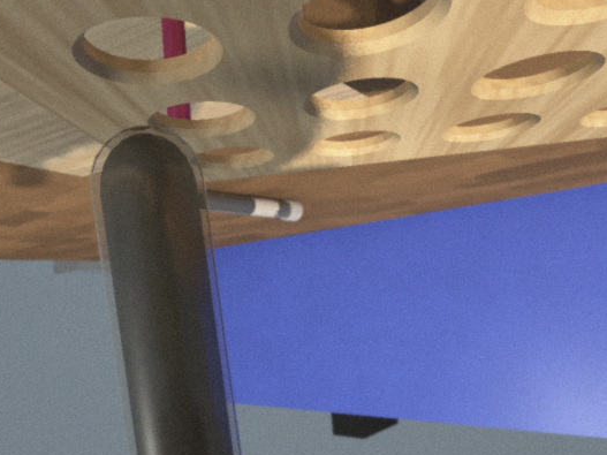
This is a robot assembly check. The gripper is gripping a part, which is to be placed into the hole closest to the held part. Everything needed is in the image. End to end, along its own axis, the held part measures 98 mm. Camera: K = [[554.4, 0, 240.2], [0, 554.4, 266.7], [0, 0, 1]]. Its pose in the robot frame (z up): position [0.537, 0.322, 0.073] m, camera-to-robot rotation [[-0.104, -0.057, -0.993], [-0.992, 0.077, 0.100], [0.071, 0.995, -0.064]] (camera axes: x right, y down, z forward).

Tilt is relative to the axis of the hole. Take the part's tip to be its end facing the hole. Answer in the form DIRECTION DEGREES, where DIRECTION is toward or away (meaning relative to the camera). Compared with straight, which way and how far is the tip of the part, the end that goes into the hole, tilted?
toward 5.1
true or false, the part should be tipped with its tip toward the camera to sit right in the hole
false
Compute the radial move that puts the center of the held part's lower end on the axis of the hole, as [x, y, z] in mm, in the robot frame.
[0.6, -1.6, 0.0]
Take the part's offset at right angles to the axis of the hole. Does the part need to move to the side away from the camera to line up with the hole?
No
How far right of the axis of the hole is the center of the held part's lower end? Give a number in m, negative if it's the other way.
-0.0014
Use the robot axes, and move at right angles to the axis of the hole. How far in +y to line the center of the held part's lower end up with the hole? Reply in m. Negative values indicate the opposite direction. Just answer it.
-0.0016
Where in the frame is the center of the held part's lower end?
(140, 127)
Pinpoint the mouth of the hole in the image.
(149, 55)
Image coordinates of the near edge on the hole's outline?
(148, 22)
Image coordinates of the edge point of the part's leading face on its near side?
(140, 125)
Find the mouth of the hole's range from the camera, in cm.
6.4 cm
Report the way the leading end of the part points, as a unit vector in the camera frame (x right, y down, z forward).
[-0.13, -0.99, -0.04]
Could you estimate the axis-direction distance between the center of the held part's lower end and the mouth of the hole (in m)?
0.0076
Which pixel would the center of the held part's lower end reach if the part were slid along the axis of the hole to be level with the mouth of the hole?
(136, 59)
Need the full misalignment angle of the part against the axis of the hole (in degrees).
6.7
